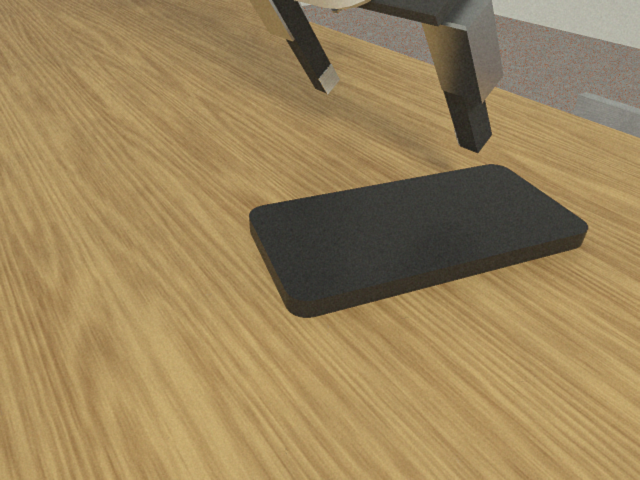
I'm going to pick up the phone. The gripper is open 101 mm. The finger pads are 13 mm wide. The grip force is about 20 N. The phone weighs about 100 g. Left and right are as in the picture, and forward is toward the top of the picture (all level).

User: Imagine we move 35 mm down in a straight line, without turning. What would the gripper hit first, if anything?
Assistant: The phone
